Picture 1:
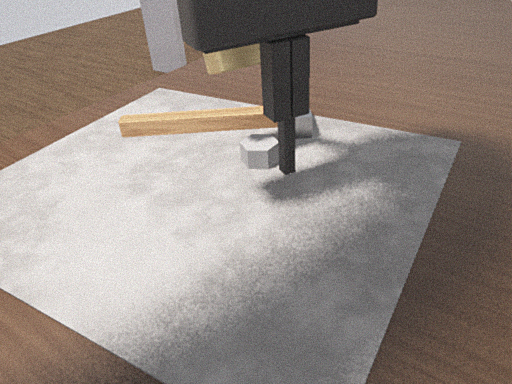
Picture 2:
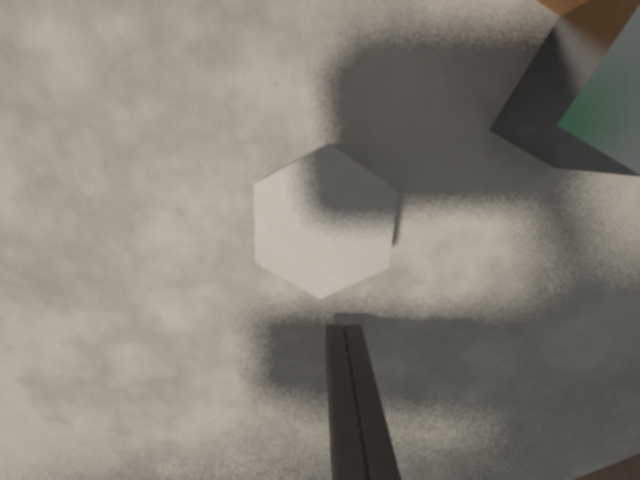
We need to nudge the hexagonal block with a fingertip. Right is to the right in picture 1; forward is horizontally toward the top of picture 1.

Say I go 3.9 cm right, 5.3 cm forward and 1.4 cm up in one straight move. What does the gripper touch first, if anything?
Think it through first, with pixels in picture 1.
Path of the gripper's tip: (287, 171) to (322, 130)
Height above the table: 0.7 cm to 2.1 cm
Nothing is in the way.
Answer: Nothing
